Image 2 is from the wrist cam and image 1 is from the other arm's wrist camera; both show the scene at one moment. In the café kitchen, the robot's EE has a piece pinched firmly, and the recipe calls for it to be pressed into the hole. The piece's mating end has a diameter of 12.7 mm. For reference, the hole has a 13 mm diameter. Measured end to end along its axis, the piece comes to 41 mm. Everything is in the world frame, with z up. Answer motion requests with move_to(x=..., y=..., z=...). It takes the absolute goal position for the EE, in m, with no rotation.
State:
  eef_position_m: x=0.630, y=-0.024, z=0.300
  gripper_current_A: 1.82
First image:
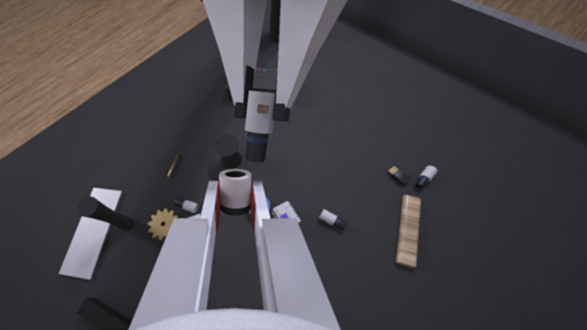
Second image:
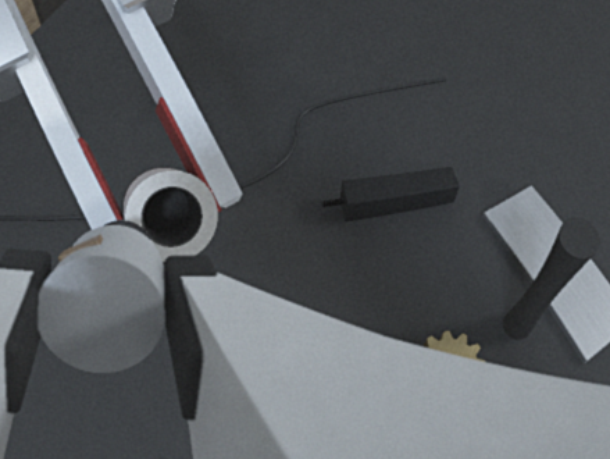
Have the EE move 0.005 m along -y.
move_to(x=0.630, y=-0.029, z=0.300)
